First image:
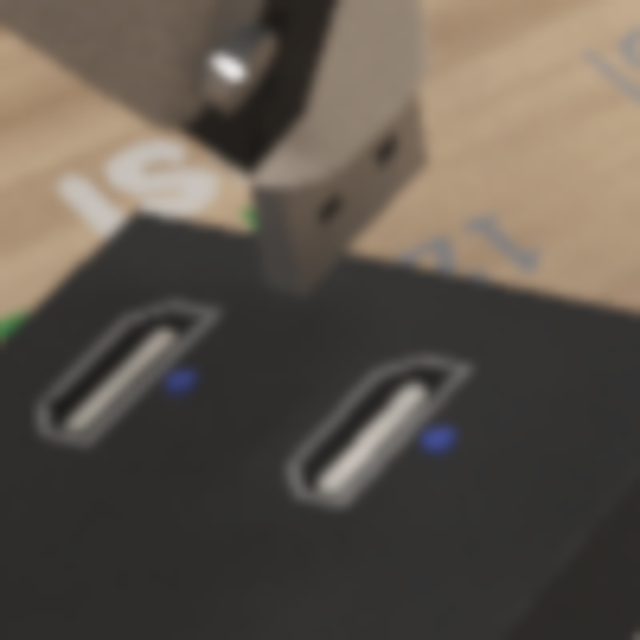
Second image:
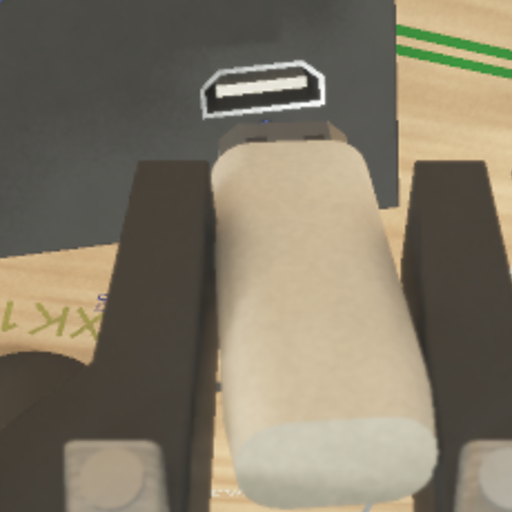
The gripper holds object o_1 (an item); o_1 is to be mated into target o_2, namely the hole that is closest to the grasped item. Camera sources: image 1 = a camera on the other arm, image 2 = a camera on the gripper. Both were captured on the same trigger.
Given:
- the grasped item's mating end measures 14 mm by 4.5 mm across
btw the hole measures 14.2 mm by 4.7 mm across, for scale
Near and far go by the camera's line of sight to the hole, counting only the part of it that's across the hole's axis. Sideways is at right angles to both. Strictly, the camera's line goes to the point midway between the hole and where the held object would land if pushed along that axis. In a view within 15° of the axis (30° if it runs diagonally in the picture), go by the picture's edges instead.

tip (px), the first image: x=337, y=222
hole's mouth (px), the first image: x=370, y=427
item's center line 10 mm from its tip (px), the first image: x=316, y=96
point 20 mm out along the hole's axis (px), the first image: x=313, y=160
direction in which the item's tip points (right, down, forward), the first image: [0.12, 0.84, 0.53]
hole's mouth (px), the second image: x=262, y=88
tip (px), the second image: x=282, y=139
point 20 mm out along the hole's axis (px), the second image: x=287, y=147
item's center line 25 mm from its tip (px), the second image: x=303, y=266
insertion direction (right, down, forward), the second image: [-0.17, -0.47, 0.86]
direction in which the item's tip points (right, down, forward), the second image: [-0.10, -0.58, 0.81]
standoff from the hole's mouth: 15.6 mm
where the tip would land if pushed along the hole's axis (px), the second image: x=263, y=94
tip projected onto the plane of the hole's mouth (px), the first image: x=381, y=429
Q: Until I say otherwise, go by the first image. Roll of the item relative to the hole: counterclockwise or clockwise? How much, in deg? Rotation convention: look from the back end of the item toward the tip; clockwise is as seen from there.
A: clockwise, 3°
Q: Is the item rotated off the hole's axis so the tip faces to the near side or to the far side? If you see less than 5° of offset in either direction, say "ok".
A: far side
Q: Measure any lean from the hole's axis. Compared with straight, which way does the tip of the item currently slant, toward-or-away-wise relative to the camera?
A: Away from the camera
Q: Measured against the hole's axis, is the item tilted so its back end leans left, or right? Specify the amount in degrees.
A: right, 2°
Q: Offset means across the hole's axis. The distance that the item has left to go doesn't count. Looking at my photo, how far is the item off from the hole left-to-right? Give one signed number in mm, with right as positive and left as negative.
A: +0.6 mm
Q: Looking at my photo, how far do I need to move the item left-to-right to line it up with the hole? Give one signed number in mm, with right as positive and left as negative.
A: -0.6 mm
